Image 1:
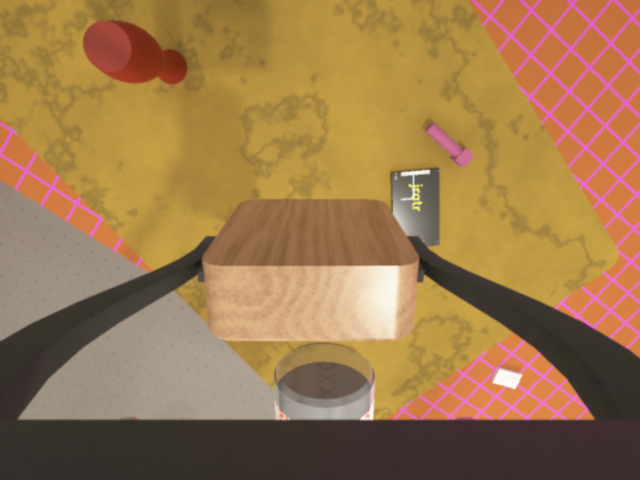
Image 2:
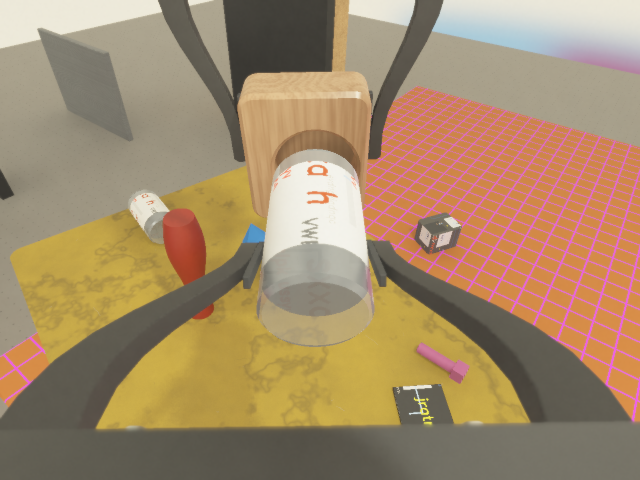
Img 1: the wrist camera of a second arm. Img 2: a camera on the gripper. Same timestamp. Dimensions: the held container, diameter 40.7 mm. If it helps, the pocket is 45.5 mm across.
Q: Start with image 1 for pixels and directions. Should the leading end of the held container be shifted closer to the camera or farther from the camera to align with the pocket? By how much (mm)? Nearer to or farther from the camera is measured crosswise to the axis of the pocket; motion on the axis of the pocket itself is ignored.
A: farther, 13.0 mm
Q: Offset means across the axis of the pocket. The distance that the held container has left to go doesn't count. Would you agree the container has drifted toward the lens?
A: Yes
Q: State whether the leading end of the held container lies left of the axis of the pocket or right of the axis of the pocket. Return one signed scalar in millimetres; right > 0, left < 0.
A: 0.4
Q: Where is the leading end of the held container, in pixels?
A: [324, 368]
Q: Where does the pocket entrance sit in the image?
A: [324, 284]
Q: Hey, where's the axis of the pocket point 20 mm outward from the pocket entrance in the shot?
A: [323, 327]
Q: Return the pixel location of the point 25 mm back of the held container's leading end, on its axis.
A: [324, 417]
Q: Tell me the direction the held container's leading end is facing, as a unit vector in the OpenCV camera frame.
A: [0.00, -0.94, -0.33]
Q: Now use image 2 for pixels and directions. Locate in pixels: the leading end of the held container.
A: [315, 184]
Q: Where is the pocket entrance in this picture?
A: [315, 170]
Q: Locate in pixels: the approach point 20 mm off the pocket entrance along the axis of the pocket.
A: [315, 192]
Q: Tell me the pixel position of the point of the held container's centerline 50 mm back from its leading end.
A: [315, 260]
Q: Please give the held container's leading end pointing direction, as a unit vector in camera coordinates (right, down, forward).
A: [0.00, -0.68, 0.73]
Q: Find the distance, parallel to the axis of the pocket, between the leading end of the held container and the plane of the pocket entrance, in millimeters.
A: 31.1 mm
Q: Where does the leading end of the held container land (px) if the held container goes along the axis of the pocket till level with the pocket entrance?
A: [315, 149]
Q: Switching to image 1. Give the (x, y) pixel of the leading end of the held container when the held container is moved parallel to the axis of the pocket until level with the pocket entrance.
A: [324, 299]
